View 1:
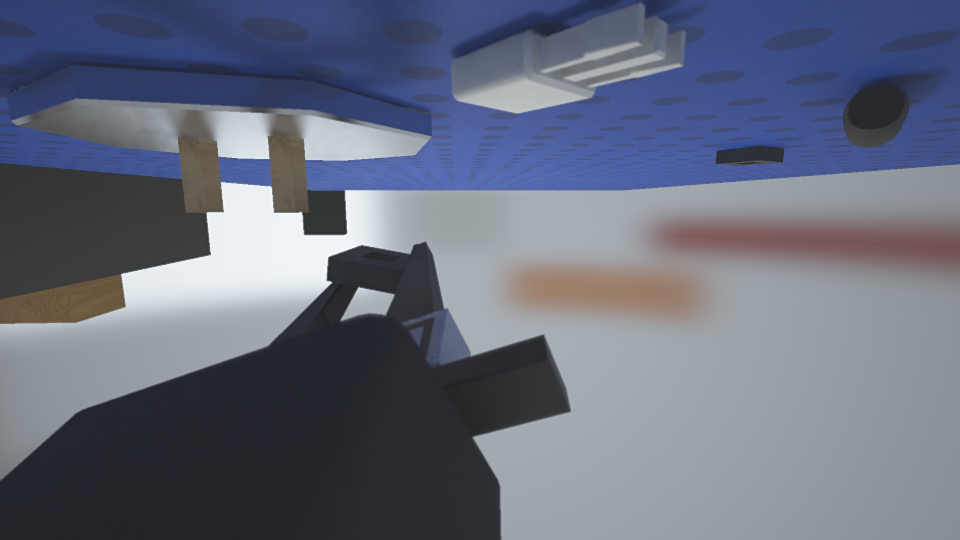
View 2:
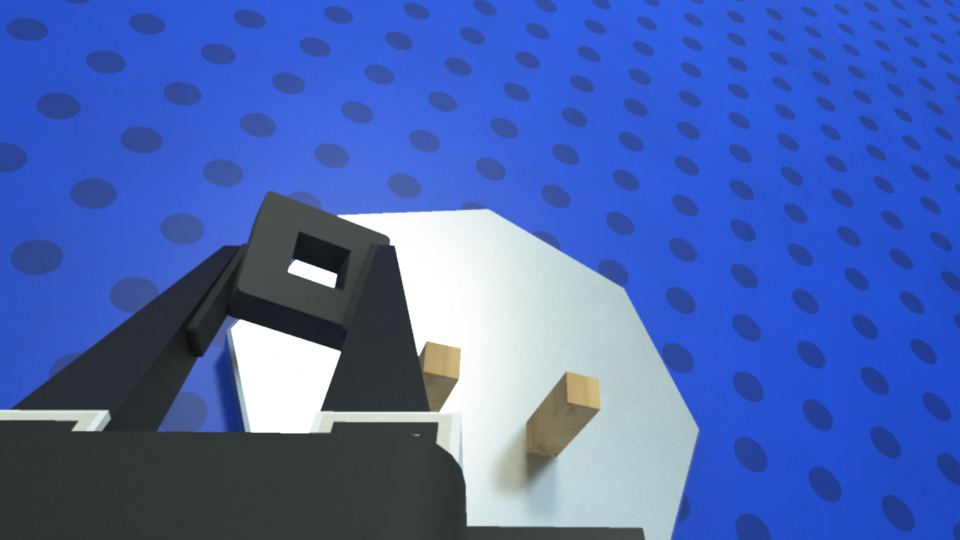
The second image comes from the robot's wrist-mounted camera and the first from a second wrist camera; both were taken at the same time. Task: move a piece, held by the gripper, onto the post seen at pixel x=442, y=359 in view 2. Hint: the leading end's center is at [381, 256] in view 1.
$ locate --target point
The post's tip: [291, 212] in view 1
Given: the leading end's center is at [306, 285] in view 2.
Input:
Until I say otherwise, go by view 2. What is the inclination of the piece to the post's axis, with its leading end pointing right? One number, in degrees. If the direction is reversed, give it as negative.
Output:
-9

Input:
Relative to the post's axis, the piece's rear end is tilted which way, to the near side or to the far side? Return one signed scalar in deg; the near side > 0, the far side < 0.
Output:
-5

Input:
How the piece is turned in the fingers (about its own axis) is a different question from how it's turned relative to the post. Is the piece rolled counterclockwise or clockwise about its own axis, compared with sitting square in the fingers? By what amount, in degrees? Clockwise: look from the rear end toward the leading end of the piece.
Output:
0°

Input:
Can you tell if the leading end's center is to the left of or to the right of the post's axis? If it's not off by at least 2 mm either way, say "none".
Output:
Left

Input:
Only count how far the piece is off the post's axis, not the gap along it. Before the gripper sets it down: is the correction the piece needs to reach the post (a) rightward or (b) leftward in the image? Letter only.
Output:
a
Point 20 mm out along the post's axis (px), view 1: [296, 274]
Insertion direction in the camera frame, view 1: [0.00, -0.99, -0.16]
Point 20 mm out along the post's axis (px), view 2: [474, 301]
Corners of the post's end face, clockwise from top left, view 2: [426, 340], [461, 348], [459, 379], [423, 371]
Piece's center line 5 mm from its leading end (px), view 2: [316, 268]
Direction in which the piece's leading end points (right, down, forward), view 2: [-0.48, 0.60, 0.64]
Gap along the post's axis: 14 mm
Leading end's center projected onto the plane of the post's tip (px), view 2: [295, 328]
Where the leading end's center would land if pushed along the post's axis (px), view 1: [379, 212]

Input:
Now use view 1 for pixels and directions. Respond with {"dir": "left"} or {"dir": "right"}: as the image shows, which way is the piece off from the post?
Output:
{"dir": "right"}

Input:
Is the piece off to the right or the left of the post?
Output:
It's off to the right.

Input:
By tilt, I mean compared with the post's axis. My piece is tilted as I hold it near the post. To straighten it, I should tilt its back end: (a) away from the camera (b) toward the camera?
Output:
b

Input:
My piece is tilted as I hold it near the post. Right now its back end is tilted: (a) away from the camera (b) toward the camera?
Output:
a

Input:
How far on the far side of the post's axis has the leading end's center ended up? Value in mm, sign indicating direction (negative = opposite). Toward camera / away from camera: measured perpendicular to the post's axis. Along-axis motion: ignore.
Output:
-14

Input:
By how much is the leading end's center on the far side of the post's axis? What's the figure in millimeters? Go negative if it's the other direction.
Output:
-14
